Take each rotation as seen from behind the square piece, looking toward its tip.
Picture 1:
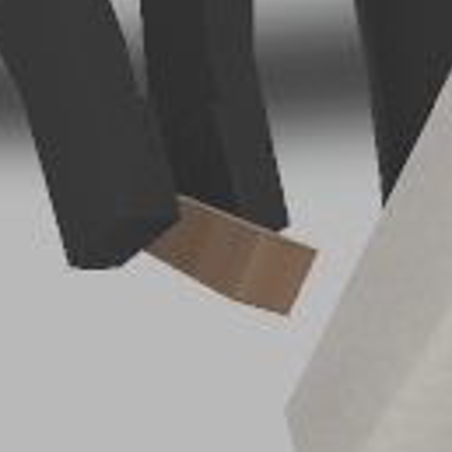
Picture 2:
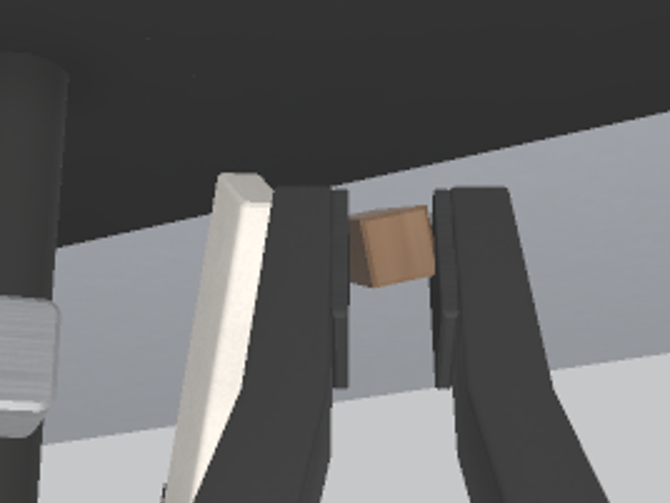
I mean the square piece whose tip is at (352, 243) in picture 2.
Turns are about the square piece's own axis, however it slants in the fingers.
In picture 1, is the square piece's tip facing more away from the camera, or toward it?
Toward

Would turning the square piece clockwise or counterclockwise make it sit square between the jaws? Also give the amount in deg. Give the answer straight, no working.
Clockwise, 11 degrees
